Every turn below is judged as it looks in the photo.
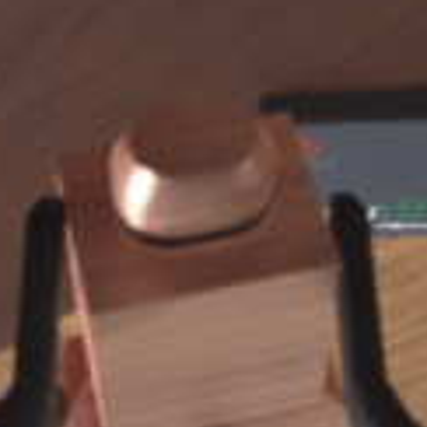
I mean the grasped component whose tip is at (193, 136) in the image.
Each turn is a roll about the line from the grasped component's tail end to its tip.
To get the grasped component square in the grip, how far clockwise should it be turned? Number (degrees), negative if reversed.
12.7

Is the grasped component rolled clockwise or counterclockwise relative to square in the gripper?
counterclockwise
